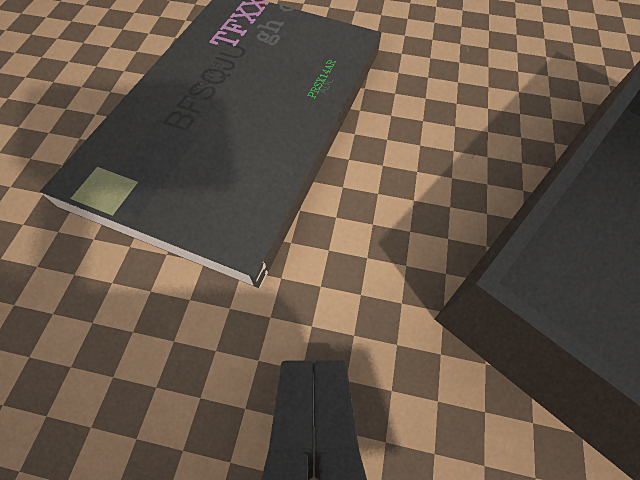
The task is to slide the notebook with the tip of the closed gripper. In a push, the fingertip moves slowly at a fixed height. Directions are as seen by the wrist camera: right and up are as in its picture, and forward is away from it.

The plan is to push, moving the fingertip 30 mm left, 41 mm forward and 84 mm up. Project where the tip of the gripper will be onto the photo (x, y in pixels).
(241, 125)

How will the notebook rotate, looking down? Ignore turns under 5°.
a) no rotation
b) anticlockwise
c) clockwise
c
